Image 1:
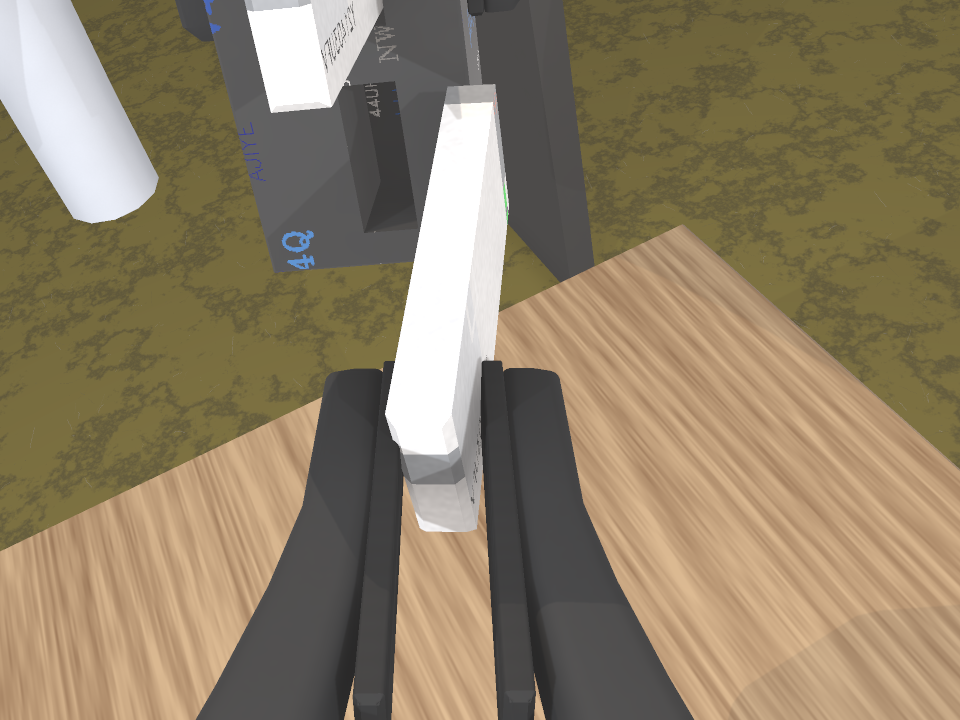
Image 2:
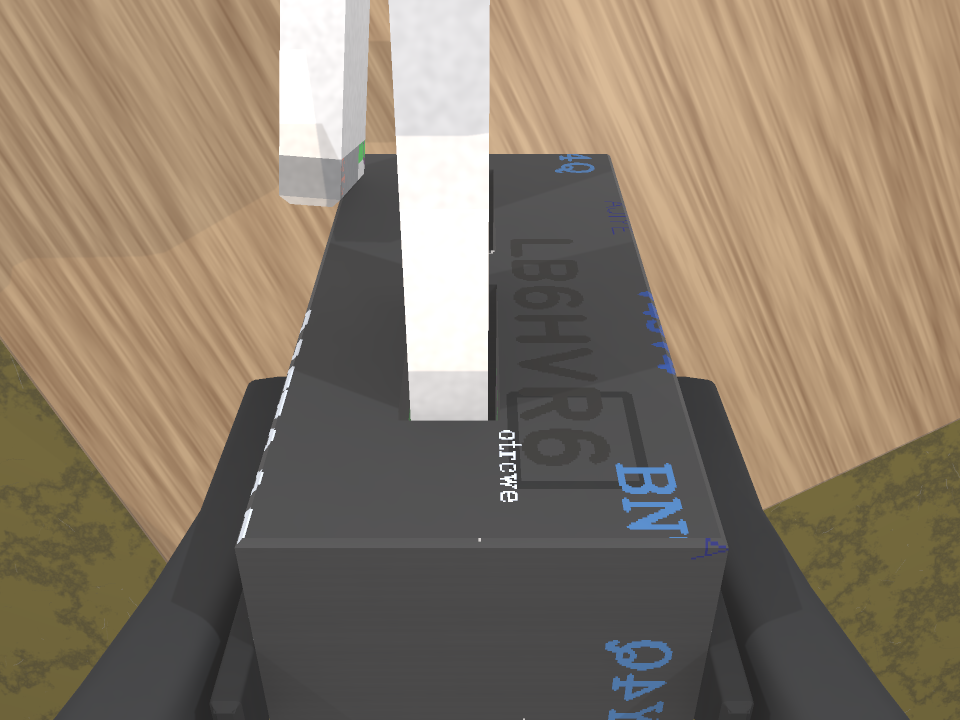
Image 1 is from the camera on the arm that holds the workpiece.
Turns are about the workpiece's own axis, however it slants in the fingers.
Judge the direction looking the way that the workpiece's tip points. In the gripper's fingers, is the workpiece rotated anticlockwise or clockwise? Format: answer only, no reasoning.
Anticlockwise
